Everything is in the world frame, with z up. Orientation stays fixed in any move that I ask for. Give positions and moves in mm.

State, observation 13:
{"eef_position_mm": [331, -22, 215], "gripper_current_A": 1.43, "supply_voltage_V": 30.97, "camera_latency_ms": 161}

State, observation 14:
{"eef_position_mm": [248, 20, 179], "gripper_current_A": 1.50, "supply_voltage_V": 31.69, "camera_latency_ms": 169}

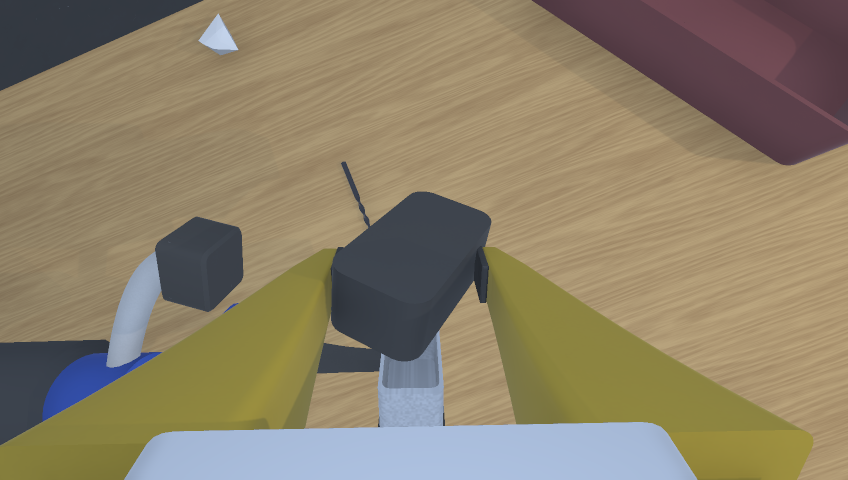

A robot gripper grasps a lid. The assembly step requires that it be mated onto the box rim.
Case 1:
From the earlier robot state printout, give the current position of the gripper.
[248, 20, 179]
